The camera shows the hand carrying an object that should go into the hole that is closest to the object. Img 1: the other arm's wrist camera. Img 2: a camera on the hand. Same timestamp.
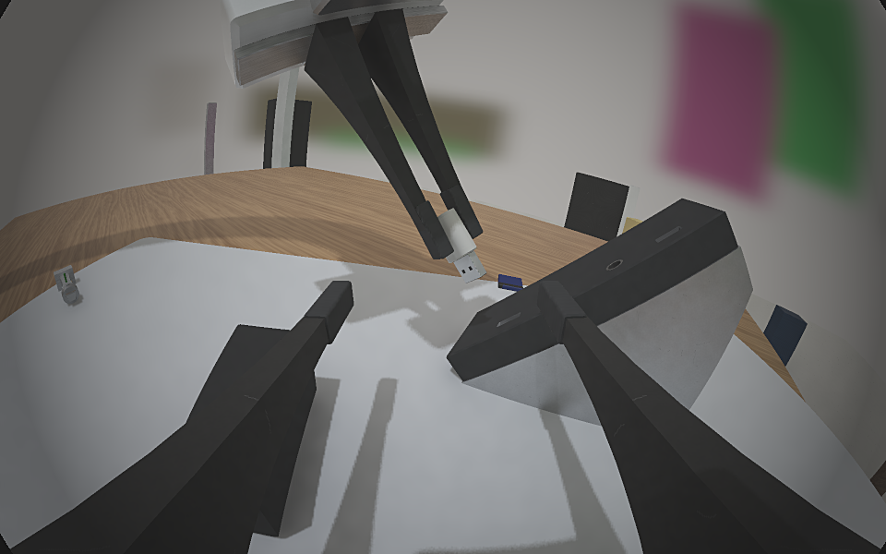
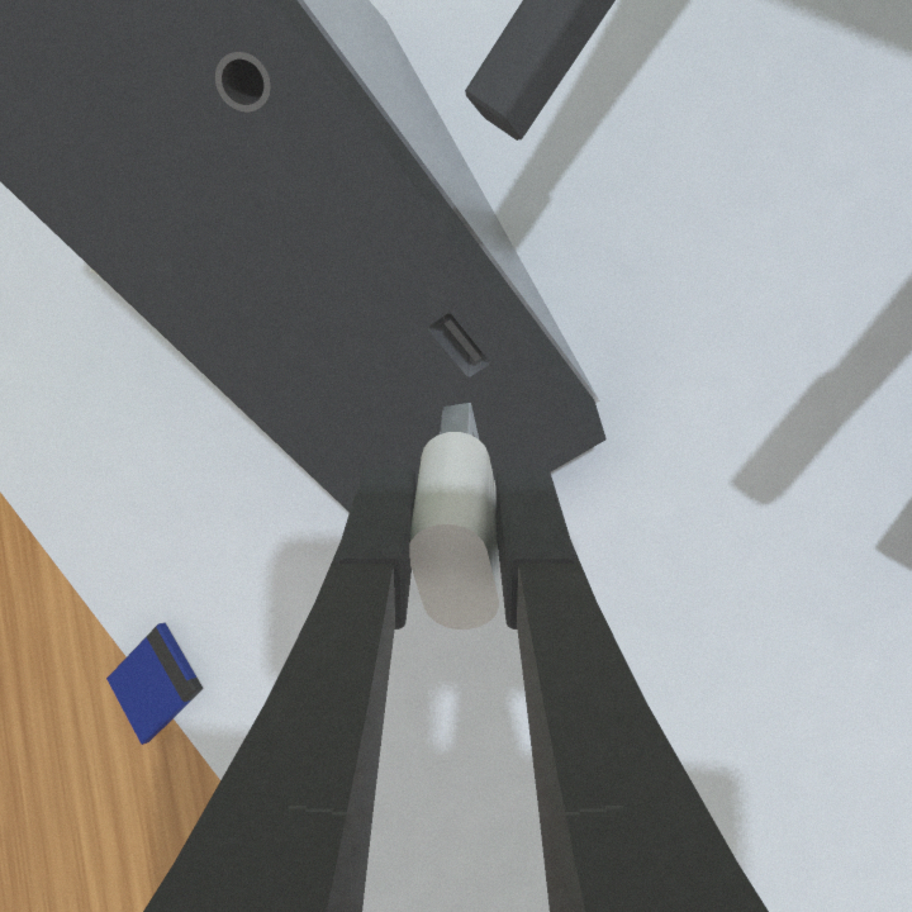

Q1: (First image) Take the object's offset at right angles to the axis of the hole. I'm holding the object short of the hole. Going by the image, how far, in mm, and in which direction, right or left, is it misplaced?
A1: 2.5 mm, left

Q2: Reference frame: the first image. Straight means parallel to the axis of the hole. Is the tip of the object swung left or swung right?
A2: It's swung left.

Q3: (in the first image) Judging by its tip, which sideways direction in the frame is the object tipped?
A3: Left

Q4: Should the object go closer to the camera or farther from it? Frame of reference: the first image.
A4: Closer
